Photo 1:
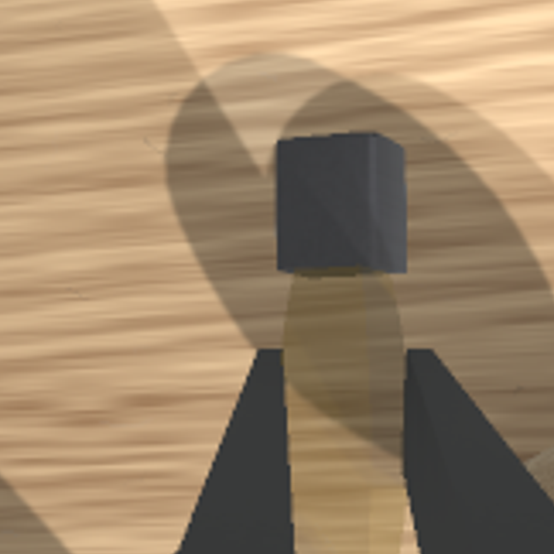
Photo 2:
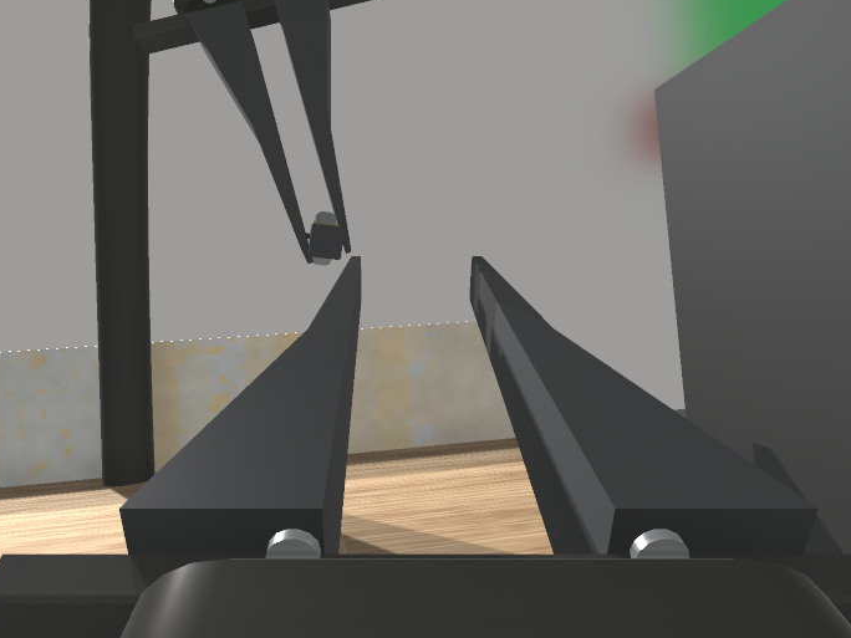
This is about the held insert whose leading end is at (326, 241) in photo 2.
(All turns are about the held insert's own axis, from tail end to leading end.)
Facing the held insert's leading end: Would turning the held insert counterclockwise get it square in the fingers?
yes
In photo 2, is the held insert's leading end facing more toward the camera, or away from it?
toward
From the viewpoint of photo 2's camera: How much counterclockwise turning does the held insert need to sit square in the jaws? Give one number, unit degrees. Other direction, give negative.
22
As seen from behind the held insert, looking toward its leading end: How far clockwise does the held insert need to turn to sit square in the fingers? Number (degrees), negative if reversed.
22
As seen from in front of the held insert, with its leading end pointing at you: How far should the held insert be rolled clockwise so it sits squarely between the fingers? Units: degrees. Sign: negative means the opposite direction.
-22
